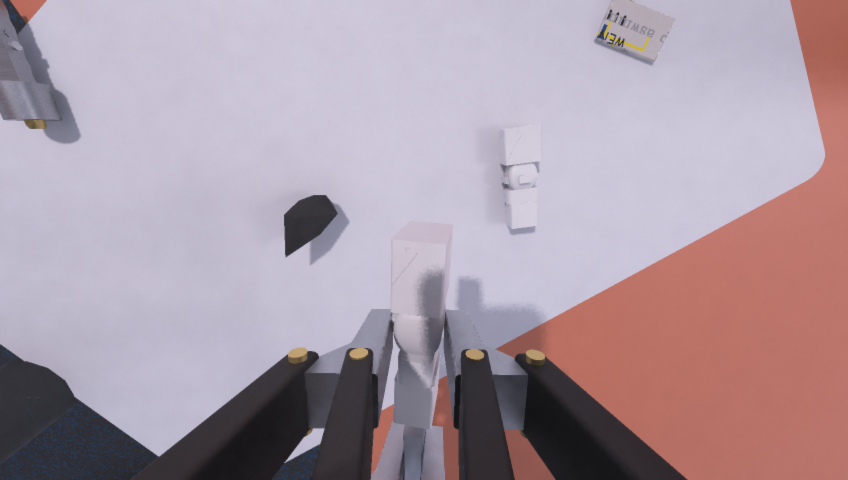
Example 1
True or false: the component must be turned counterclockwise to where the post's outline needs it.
True

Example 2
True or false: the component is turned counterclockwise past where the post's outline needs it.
False

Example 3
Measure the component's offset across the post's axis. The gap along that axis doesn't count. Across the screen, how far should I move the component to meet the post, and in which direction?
0.7 mm to the left

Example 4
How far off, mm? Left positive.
-0.7 mm

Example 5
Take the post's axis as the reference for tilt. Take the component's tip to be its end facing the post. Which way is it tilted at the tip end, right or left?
left

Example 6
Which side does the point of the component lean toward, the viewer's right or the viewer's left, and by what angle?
The viewer's left, 2.2°

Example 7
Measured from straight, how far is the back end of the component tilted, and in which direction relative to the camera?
11.0°, away from the camera

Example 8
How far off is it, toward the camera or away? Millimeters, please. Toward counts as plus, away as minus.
+2.5 mm

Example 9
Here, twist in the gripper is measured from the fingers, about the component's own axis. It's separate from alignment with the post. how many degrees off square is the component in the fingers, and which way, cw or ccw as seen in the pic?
10.1° cw

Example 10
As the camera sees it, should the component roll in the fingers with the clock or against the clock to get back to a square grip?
against the clock

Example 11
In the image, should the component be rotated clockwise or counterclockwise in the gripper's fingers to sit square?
counterclockwise
